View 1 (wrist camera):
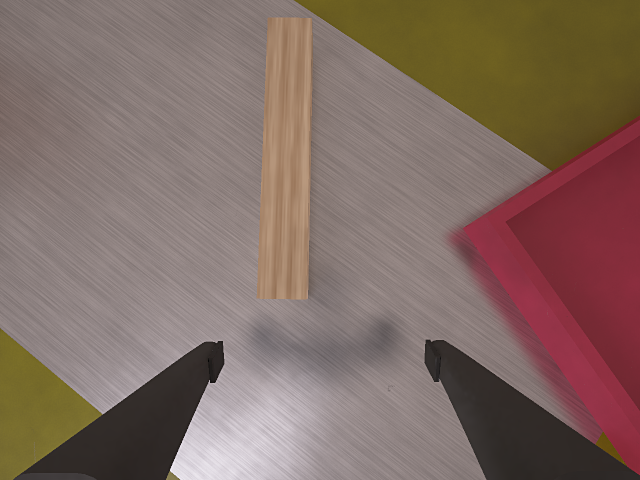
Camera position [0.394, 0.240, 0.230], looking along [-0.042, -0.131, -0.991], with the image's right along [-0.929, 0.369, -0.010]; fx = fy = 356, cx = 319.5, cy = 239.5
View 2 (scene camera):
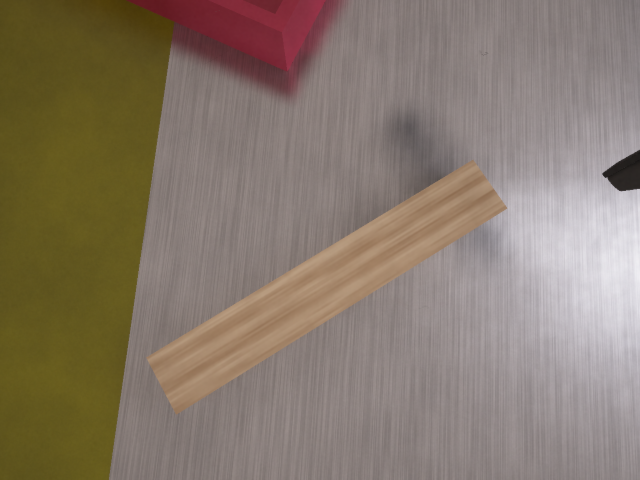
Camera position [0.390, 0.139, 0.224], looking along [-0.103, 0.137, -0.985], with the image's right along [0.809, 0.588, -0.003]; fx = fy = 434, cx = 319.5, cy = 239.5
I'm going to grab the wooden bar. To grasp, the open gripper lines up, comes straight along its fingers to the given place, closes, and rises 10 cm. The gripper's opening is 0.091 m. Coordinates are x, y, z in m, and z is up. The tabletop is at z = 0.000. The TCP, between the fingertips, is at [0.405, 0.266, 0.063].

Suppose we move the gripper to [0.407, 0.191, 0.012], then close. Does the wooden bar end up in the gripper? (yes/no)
yes

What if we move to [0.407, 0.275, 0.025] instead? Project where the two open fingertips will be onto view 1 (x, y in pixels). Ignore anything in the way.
[244, 356] and [408, 355]

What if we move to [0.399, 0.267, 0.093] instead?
[215, 362] and [461, 361]
